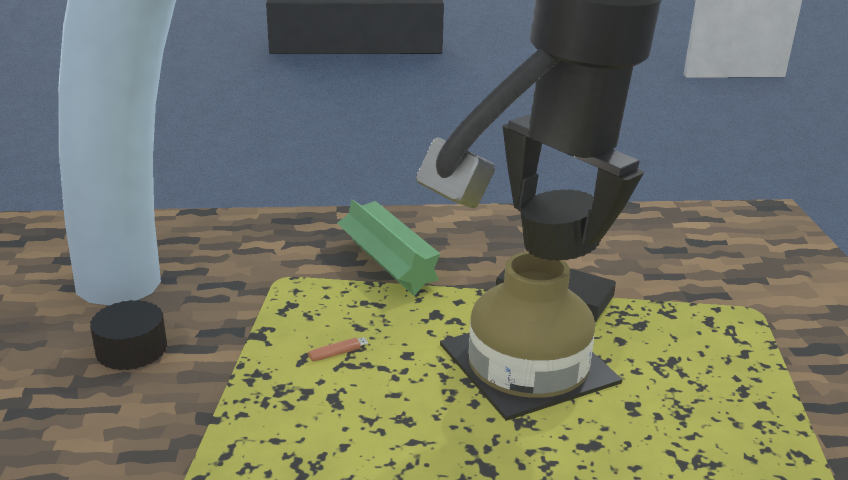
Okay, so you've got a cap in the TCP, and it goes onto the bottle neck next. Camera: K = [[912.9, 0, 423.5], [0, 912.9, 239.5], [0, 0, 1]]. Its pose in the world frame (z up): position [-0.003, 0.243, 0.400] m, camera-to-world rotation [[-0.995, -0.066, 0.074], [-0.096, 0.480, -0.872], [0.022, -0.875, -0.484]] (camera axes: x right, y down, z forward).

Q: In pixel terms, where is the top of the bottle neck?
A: x=537, y=266

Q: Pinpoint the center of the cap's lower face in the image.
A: x=562, y=241

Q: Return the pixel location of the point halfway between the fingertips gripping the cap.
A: x=556, y=223

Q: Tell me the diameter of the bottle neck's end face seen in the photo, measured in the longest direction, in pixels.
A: 62 px

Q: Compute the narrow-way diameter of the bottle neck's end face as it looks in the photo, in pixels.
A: 31 px

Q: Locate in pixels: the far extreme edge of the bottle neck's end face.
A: x=539, y=251

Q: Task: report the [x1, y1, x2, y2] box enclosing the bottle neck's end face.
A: [506, 251, 568, 282]

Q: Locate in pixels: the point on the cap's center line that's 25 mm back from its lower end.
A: x=559, y=209

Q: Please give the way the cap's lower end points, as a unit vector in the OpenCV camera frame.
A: [0.15, 0.88, 0.46]

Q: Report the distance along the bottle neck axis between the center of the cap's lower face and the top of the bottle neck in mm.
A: 24.5 mm

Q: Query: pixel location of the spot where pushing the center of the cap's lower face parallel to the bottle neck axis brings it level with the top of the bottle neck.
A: x=559, y=271

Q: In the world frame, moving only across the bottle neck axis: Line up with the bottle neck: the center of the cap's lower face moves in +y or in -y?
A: -y

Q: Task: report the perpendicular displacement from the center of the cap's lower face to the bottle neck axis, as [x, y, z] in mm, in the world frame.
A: [15.1, -5.2, 0.0]

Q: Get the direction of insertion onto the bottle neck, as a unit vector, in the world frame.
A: [0.00, 0.00, -1.00]

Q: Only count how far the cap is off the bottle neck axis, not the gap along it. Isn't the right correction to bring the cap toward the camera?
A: No

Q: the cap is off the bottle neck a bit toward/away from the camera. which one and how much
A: toward, 4.1 mm

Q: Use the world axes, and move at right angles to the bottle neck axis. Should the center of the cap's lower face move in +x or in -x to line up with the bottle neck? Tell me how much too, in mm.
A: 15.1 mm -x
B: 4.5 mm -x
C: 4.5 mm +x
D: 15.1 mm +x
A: D

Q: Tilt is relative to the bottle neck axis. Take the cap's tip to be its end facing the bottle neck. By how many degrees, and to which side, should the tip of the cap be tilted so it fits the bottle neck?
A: 10.0° to the left

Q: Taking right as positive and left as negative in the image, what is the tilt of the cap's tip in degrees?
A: 10.0°
